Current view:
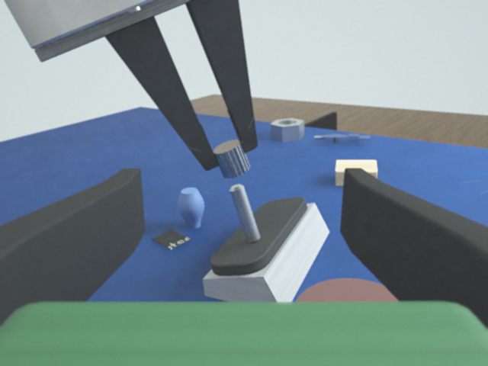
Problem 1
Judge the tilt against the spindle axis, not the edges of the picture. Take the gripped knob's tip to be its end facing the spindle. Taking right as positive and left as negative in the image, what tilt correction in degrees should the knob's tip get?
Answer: -4°

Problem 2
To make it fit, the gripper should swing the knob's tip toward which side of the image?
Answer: Left

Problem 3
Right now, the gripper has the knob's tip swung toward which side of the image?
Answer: Right

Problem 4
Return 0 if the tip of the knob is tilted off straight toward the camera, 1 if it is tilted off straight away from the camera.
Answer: 1

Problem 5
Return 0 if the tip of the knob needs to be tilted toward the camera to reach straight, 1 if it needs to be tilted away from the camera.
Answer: 0

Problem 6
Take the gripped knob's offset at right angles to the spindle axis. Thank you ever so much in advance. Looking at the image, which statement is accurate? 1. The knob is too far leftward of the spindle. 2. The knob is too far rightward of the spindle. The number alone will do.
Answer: 2
